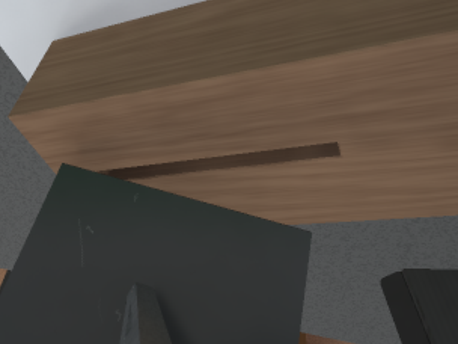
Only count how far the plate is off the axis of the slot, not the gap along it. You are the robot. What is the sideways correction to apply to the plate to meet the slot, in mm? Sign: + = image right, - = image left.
+7.7 mm

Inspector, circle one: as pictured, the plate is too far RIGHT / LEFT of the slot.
Left

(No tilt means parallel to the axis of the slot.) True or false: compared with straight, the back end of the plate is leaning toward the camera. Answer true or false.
false

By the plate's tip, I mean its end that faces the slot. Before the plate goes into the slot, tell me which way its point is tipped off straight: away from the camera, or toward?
Toward

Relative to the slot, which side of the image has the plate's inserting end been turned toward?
Right
